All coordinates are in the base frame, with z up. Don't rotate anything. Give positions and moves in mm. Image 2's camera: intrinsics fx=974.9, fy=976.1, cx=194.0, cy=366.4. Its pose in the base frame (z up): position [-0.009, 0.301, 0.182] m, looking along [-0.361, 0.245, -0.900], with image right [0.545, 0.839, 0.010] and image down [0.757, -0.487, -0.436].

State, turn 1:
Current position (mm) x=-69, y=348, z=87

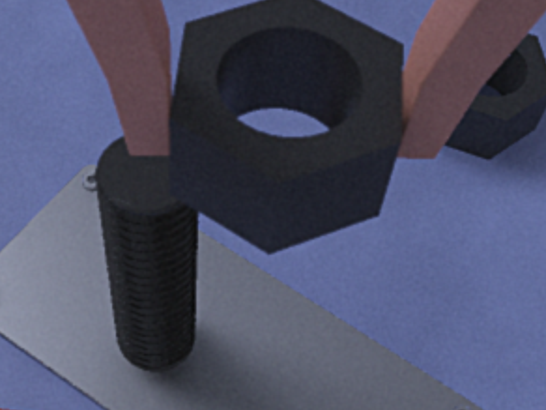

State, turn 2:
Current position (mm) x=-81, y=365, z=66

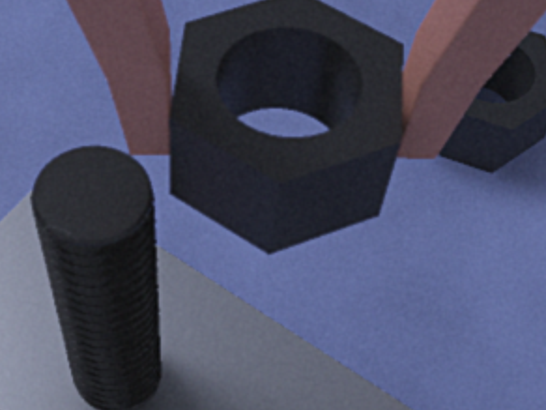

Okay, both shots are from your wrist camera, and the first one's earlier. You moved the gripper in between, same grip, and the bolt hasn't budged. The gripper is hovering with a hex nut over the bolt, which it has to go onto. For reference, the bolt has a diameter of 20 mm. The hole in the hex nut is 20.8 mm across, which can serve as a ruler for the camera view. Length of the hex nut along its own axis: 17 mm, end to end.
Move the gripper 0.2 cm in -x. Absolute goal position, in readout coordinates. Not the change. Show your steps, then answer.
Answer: Now at x=-81, y=365, z=66
Move by x=-2, y=0, z=0
x: -81 - 2 = -83
y: 365 + 0 = 365
z: 66 + 0 = 66
=> x=-83, y=365, z=66
